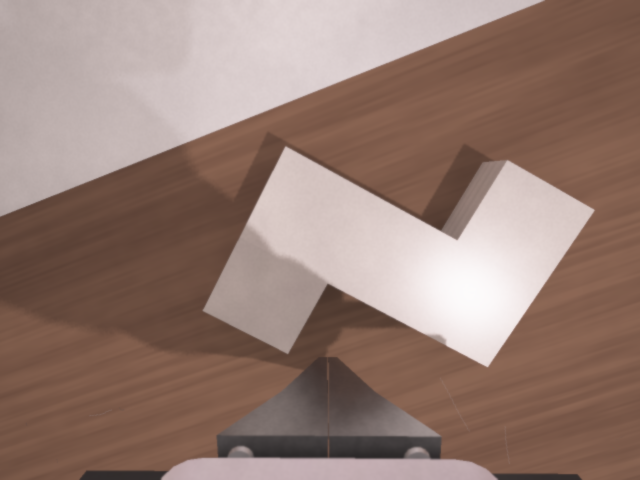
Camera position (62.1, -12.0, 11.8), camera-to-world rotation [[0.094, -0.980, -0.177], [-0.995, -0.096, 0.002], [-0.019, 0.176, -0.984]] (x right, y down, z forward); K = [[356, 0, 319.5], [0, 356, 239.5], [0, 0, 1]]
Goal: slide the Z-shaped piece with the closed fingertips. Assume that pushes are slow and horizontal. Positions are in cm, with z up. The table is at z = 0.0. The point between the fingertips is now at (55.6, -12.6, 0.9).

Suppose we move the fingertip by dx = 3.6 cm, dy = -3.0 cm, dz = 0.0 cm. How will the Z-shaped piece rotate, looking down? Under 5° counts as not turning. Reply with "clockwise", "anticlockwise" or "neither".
anticlockwise

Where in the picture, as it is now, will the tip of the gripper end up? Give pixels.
(435, 279)
